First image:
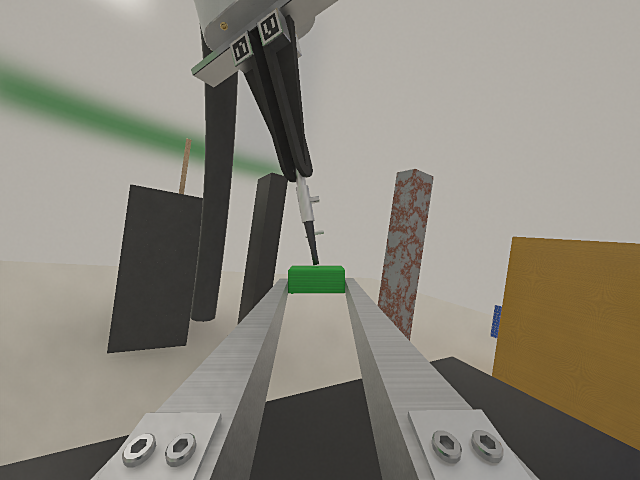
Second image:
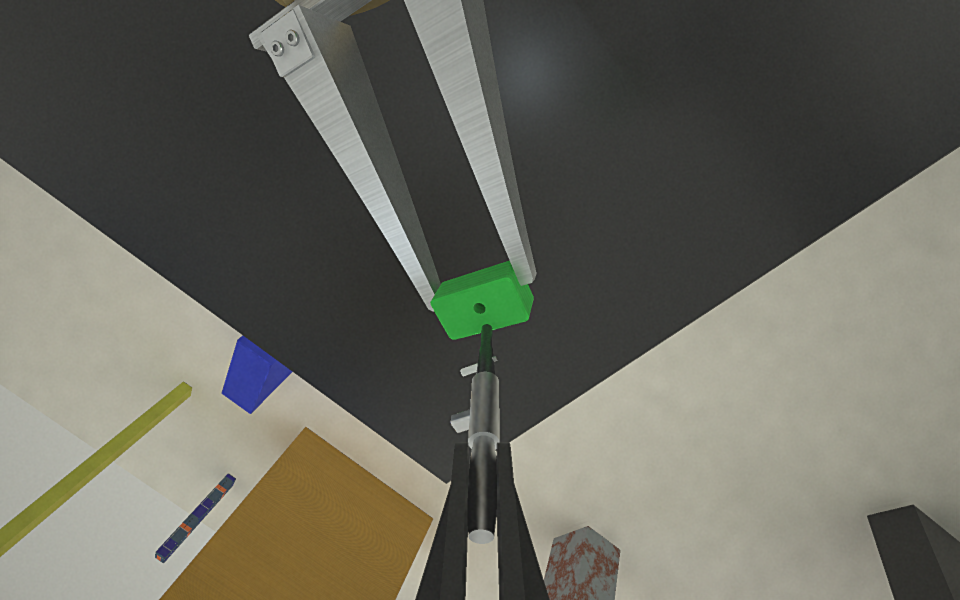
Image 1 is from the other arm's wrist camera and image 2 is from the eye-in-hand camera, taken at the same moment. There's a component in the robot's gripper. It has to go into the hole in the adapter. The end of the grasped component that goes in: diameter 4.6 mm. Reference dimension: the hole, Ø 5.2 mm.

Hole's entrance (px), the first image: (314, 267)
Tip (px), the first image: (316, 264)
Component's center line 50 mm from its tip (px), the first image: (304, 198)
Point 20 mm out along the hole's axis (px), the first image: (314, 238)
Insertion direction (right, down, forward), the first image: [0.00, 1.00, 0.01]
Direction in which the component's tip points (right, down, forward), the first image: [0.18, 0.98, -0.08]
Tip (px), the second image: (486, 328)
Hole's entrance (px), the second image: (479, 308)
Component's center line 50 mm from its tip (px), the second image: (484, 420)
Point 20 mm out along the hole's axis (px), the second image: (467, 337)
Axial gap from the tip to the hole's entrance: 0.1 cm
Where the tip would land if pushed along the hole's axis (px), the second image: (487, 327)
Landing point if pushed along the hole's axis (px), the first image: (316, 265)
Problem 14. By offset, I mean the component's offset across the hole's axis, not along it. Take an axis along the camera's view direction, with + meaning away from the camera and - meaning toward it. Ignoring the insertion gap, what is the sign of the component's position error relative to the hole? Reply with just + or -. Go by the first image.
+
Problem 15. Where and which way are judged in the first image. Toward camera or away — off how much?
10 mm away from the camera.
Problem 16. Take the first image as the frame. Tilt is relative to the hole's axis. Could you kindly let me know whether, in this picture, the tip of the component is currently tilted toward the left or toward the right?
The tip is tilted toward the right.
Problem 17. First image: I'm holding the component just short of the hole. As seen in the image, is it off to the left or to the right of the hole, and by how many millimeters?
To the right, 1 mm
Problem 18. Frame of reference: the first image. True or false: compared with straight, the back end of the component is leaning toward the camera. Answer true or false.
false
